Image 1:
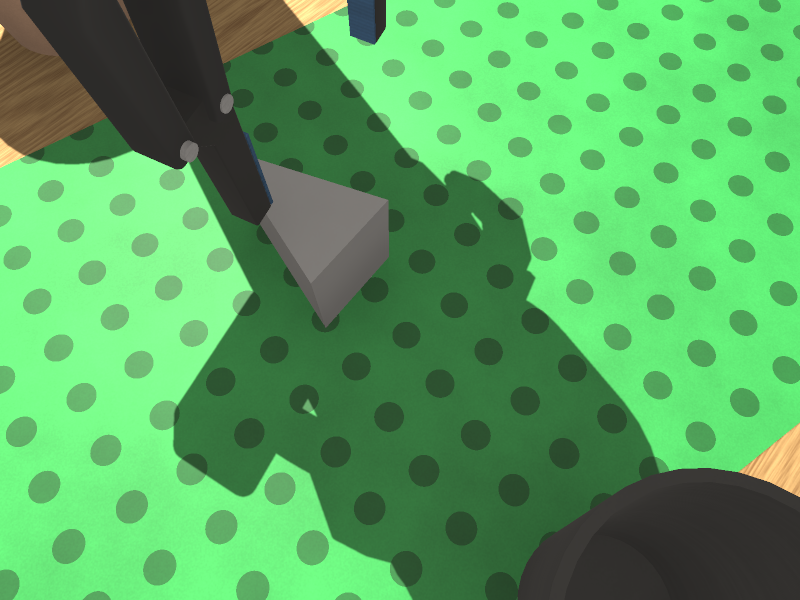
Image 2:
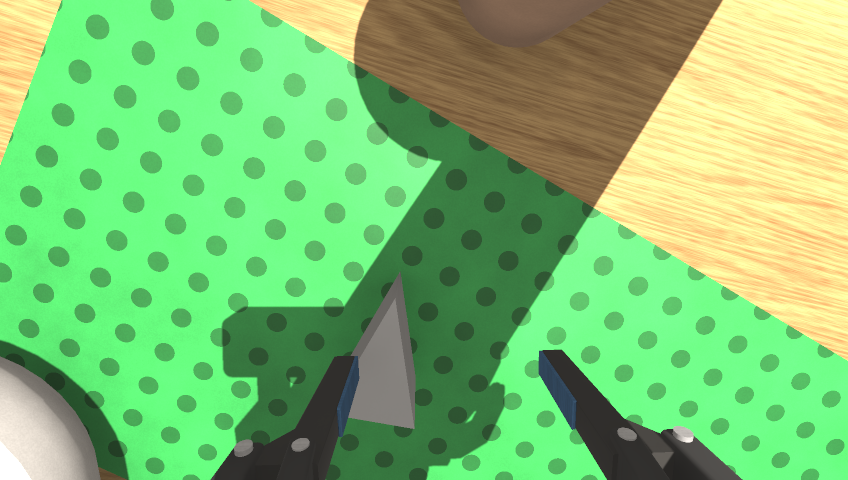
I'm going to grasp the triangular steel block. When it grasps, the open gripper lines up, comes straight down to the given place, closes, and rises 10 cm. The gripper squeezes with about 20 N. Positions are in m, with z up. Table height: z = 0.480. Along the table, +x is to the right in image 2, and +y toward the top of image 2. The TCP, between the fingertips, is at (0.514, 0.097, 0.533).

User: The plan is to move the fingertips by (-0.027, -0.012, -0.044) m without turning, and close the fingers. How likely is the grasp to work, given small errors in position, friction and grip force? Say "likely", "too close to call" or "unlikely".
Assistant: likely

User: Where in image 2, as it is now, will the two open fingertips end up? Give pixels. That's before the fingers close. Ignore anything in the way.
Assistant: (322, 346) and (461, 342)

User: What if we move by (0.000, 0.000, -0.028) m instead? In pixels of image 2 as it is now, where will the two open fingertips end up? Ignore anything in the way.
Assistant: (368, 337) and (520, 333)

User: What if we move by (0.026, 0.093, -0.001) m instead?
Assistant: (420, 134) and (618, 129)

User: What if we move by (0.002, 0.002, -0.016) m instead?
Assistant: (367, 345) and (531, 341)

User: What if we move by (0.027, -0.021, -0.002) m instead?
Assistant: (423, 410) and (596, 405)

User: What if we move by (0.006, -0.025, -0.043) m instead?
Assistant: (384, 368) and (522, 364)

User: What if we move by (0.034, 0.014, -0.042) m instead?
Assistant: (437, 300) and (580, 296)
